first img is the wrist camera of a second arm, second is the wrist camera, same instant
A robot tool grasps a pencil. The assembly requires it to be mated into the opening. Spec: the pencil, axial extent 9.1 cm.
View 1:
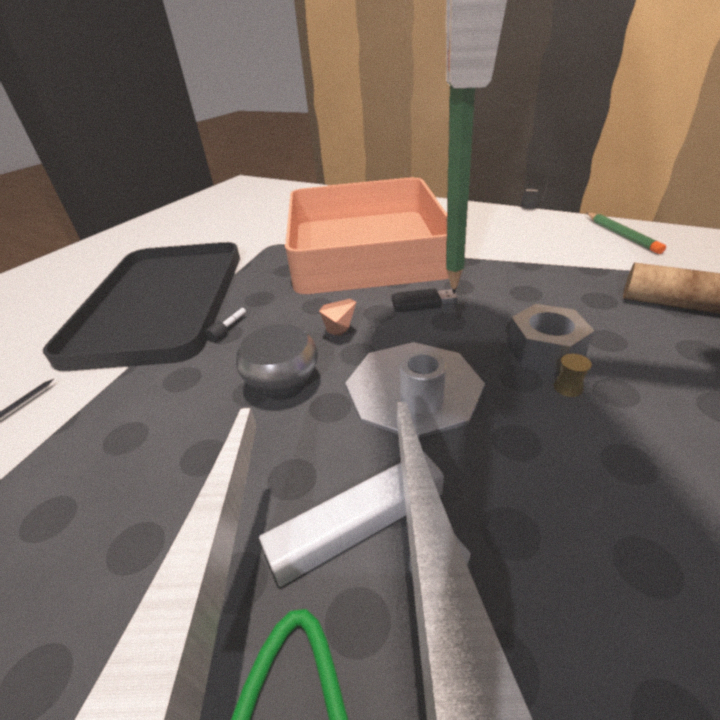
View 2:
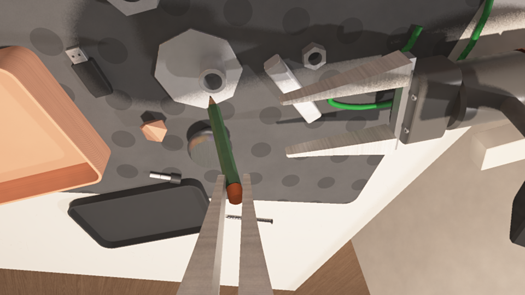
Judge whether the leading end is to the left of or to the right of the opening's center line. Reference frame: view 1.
Right
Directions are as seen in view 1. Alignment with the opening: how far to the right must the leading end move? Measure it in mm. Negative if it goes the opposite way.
-12.3
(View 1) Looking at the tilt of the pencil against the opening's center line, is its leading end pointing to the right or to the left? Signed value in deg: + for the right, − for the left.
+2.1
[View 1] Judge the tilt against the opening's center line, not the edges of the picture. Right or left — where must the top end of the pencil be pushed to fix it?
It must be pushed to the right.
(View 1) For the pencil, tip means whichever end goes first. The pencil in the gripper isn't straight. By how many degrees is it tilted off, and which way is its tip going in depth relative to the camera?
9.3°, tip away from the camera
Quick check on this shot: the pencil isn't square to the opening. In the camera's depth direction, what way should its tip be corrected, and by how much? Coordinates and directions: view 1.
Toward the camera, 9.3°
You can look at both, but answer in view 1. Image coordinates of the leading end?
(453, 293)
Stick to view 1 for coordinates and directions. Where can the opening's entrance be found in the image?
(423, 364)
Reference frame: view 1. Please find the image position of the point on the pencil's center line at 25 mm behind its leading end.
(455, 243)
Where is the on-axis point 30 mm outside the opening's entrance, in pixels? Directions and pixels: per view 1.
(424, 312)
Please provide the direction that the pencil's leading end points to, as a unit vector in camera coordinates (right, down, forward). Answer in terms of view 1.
[0.13, 0.66, 0.74]
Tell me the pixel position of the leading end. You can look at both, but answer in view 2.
(210, 96)
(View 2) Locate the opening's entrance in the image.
(212, 81)
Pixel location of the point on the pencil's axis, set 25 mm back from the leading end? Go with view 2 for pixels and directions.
(215, 118)
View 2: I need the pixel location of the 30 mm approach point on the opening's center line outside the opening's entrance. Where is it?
(212, 102)
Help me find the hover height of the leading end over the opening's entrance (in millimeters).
40.0
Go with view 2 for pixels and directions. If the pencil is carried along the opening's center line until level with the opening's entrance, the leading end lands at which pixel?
(211, 68)
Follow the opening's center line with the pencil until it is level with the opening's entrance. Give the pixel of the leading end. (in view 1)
(448, 364)
